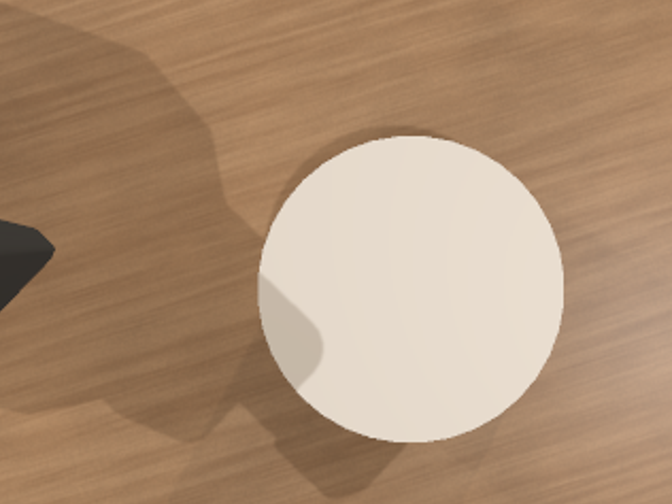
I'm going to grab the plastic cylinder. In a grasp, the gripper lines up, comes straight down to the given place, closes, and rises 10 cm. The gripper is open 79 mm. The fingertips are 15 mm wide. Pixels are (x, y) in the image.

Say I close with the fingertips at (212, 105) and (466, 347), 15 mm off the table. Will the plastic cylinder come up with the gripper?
No.
